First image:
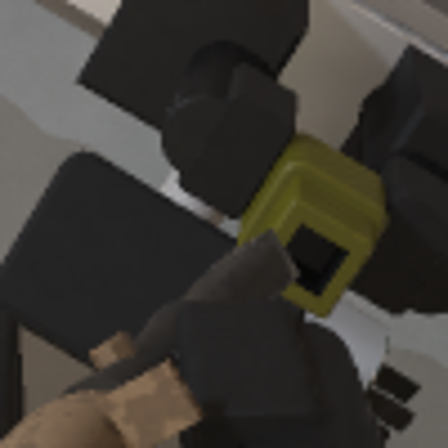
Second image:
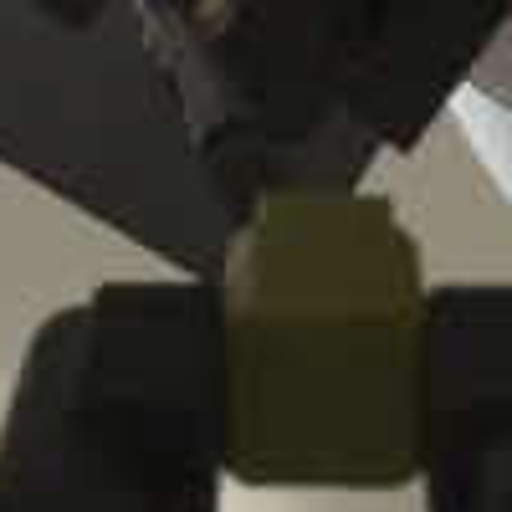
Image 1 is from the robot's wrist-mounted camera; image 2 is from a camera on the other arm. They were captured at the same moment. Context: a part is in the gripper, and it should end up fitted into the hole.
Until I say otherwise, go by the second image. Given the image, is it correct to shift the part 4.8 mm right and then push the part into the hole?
No. Swing the part's rear end 10.6 degrees right, pivoting on its tip. Turn it 26.1 degrees counterclockwise, as seen from its rear end. Then make that move, and slide it straight in.
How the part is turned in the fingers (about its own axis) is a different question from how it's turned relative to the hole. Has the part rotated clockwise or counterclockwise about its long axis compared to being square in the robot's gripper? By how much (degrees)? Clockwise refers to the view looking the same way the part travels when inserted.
Counterclockwise, 29.7 degrees
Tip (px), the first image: (263, 263)
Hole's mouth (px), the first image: (310, 260)
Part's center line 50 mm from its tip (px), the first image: (123, 399)
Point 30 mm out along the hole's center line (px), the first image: (305, 362)
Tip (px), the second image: (260, 207)
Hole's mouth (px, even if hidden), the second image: (324, 254)
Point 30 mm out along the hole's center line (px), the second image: (326, 120)
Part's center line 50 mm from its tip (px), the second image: (180, 23)
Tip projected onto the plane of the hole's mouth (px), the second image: (256, 249)
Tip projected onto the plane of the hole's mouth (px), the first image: (266, 238)
